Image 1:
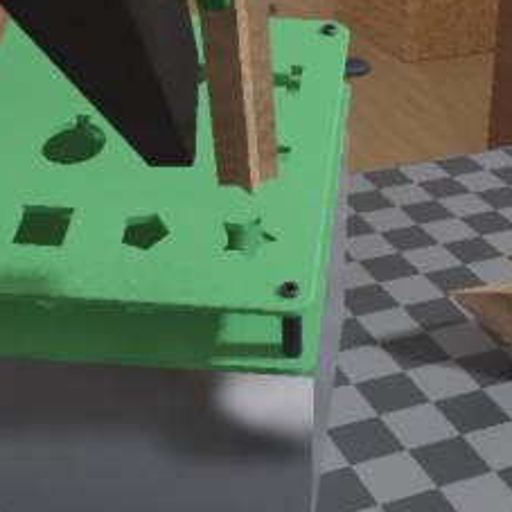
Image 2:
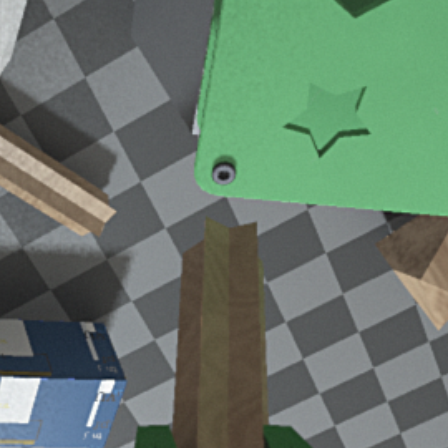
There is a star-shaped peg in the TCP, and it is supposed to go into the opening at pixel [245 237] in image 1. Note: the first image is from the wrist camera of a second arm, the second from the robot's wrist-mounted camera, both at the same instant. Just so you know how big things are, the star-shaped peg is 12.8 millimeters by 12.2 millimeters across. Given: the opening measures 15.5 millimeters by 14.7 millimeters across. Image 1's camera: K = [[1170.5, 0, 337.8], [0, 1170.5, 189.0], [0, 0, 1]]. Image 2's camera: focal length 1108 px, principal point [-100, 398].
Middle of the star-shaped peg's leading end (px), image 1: [247, 177]
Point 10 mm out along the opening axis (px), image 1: [243, 207]
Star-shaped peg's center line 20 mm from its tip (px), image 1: [240, 102]
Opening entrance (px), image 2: [329, 118]
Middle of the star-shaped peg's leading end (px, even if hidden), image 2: [224, 245]
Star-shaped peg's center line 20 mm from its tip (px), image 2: [224, 319]
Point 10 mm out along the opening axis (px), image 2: [333, 145]
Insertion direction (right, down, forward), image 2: [0.22, -0.66, 0.72]
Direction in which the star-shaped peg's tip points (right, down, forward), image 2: [0.22, -0.66, 0.72]
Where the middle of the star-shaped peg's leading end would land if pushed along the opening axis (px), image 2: [226, 135]
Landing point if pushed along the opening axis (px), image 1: [256, 292]

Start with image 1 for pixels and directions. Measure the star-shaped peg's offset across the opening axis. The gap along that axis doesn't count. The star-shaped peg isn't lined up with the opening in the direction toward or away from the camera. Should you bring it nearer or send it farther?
Farther
